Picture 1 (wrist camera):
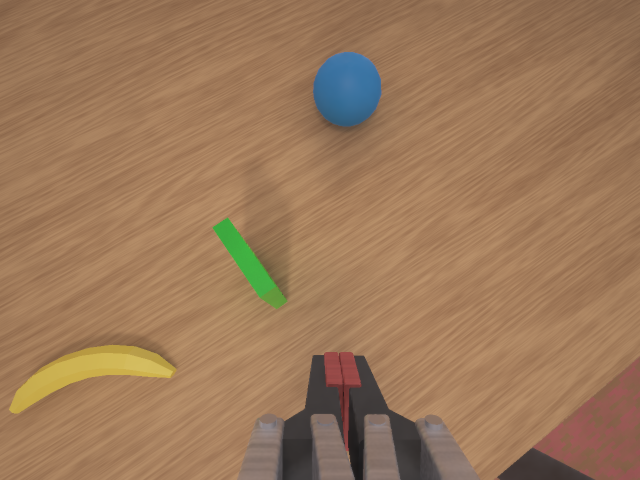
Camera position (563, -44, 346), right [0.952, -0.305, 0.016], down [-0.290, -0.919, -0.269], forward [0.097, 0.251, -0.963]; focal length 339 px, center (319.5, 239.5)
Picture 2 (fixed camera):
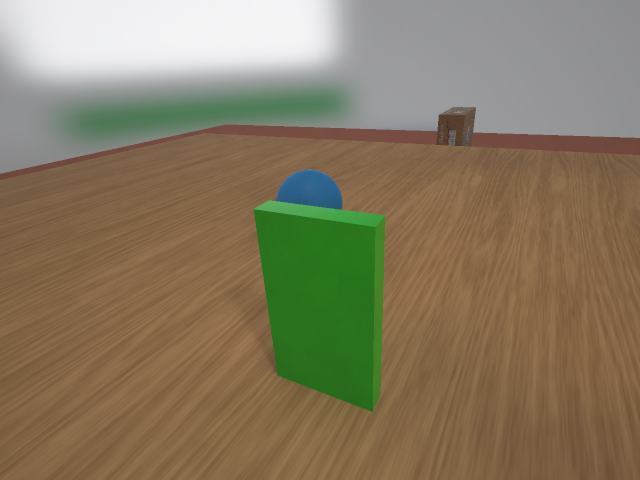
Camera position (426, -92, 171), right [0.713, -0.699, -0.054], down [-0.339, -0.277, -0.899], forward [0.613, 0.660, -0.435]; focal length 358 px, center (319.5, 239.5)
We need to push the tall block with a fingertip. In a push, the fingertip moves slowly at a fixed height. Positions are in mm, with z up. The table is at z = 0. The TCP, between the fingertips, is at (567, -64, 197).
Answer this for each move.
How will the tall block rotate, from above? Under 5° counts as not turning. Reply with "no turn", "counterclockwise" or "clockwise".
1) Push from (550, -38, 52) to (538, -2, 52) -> no turn
